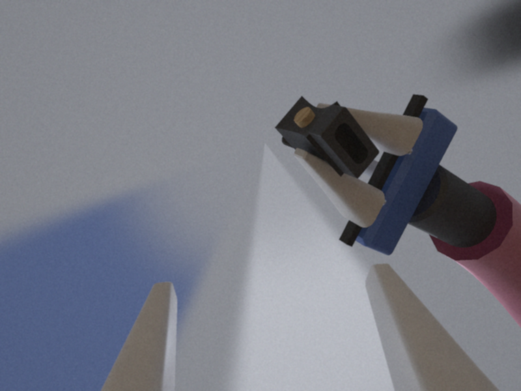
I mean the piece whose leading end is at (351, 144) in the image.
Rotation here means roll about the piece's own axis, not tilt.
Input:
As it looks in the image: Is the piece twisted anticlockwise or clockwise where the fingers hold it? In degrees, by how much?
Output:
Clockwise, 17°
